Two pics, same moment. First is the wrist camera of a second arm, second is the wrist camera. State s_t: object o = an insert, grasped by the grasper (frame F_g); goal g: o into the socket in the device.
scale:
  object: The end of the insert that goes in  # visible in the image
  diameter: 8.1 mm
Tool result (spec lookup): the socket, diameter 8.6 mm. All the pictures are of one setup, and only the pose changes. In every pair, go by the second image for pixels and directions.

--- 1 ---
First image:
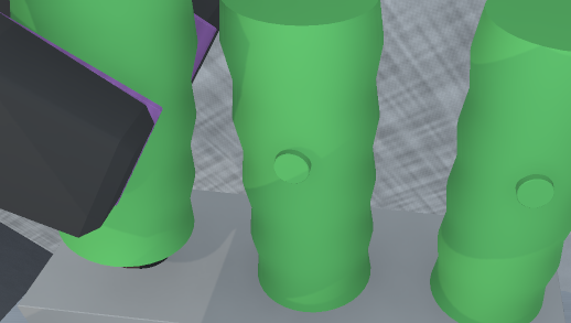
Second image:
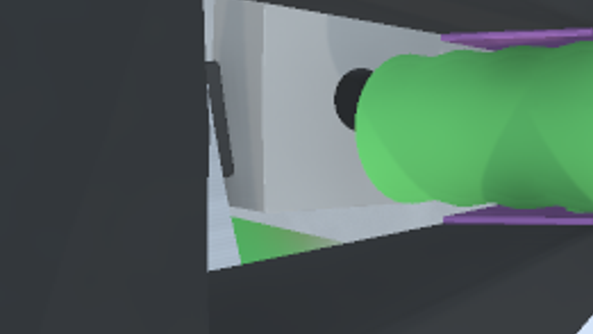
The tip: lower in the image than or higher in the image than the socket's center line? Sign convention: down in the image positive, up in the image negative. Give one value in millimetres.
+4

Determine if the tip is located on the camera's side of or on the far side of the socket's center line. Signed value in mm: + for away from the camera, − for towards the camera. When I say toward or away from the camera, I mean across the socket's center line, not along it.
0

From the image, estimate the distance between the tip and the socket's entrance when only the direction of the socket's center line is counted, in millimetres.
3 mm

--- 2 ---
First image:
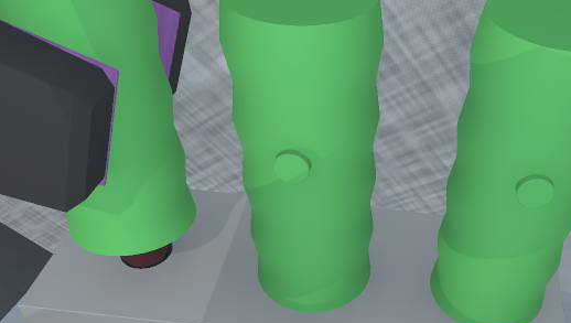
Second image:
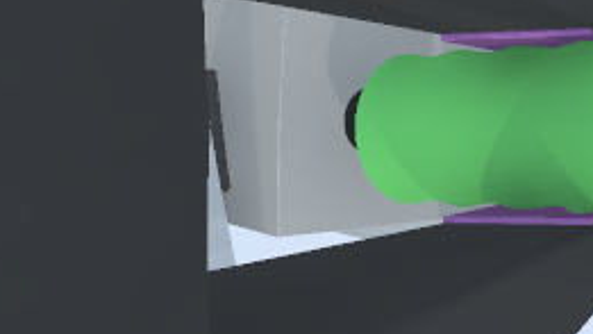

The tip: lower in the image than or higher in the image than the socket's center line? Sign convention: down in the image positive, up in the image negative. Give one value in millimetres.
+1

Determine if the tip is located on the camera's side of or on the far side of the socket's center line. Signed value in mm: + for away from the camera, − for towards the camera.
+1

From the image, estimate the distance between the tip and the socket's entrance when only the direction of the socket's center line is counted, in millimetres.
0 mm

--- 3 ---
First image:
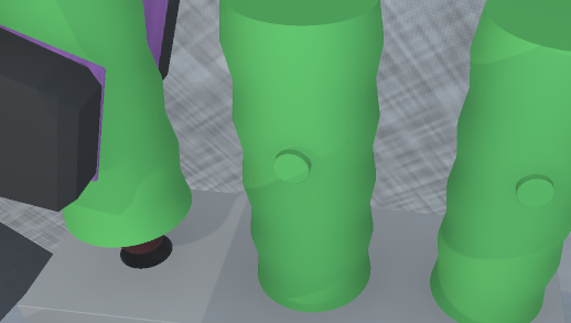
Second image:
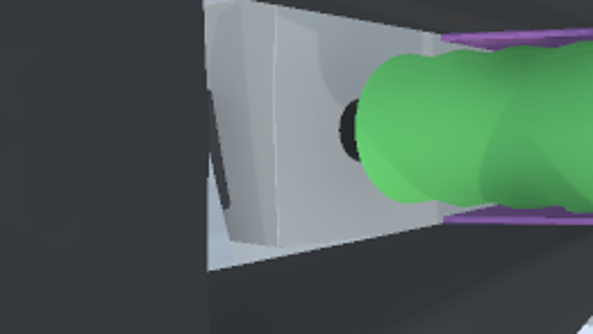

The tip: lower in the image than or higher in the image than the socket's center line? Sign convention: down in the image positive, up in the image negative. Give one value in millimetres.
0

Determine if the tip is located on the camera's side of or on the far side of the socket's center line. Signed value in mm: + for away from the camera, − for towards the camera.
0

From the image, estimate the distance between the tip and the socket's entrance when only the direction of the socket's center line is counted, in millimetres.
2 mm

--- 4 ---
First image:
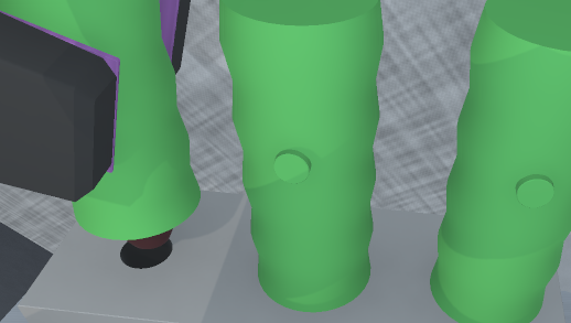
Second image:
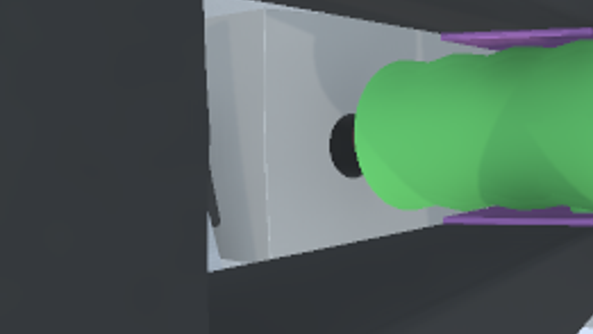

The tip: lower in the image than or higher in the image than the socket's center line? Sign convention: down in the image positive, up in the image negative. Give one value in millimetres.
-1

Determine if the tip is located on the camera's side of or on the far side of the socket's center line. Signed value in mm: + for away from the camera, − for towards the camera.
+1

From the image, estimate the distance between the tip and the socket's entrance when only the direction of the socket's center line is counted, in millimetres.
2 mm

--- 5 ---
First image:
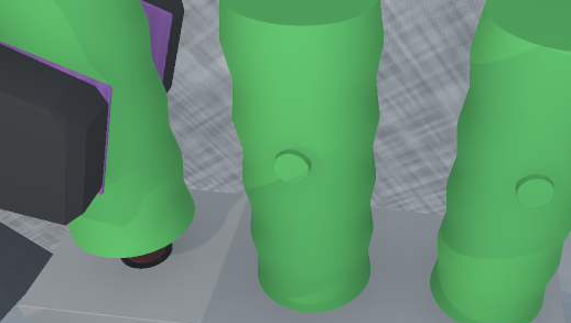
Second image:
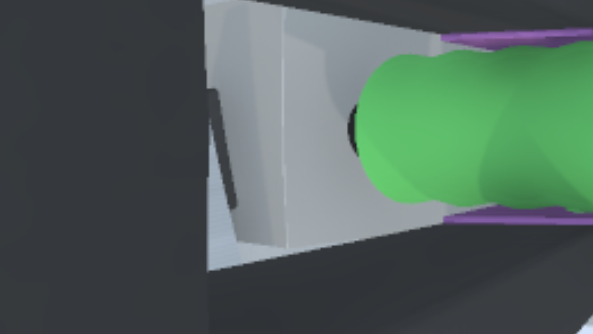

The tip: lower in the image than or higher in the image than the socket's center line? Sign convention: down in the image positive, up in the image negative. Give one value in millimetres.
0

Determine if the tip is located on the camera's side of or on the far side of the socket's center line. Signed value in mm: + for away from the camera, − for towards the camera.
0

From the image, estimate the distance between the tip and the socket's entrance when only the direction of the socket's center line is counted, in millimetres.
0 mm
